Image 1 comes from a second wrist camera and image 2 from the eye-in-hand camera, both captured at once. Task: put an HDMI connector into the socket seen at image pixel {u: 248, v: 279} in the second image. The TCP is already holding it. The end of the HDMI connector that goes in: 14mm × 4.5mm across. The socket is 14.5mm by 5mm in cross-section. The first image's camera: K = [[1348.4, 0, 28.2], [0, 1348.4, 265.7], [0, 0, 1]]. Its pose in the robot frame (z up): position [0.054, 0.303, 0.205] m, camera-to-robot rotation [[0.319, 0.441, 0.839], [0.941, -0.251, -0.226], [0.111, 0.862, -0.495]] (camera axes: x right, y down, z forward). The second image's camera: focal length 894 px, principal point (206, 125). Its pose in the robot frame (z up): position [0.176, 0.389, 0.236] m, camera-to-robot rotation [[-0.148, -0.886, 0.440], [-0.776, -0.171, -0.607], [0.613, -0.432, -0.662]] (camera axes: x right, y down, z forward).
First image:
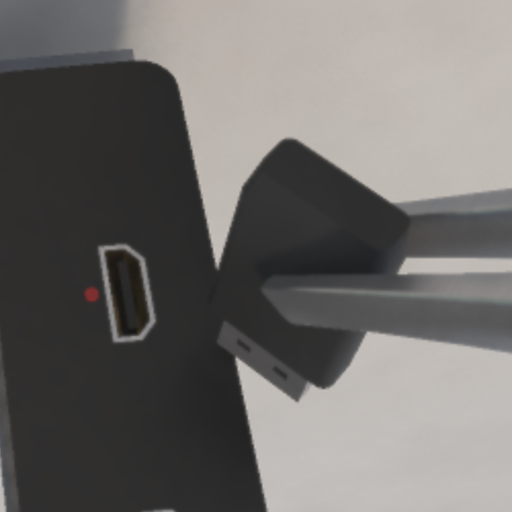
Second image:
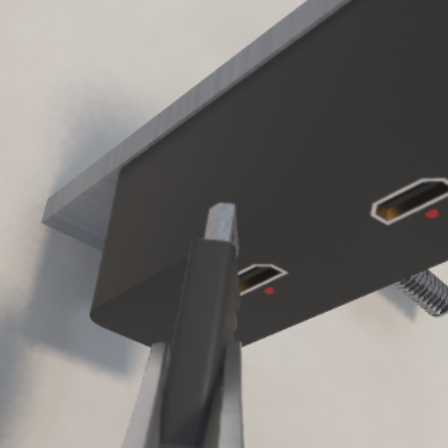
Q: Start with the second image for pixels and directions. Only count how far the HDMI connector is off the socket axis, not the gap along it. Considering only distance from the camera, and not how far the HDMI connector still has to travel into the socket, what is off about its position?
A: It is too close to the camera
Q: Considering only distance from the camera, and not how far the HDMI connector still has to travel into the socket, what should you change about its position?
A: Move it farther from the camera
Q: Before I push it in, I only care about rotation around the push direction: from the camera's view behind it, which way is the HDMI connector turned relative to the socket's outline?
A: Counterclockwise
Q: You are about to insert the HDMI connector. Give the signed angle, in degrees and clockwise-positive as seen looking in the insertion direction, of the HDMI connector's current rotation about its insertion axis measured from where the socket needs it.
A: -42.5°
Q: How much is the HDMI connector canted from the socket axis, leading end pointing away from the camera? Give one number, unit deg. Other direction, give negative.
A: 0.4
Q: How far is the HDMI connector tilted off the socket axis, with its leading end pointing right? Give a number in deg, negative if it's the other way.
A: 2.3
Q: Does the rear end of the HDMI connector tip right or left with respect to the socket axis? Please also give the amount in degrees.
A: left, 2.3°
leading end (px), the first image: (265, 362)
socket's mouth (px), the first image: (127, 291)
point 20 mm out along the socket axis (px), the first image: (137, 219)
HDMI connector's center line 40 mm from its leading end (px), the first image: (330, 203)
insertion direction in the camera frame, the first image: [0.00, 0.50, 0.87]
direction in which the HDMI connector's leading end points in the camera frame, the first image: [-0.03, 0.52, 0.85]
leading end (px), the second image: (224, 224)
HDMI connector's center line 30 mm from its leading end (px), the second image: (197, 387)
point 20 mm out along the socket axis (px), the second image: (239, 377)
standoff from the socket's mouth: 1 mm
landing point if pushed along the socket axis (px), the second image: (225, 217)
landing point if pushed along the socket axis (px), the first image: (264, 367)
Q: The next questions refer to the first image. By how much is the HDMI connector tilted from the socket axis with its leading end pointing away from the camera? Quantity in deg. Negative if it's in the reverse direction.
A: -1.8
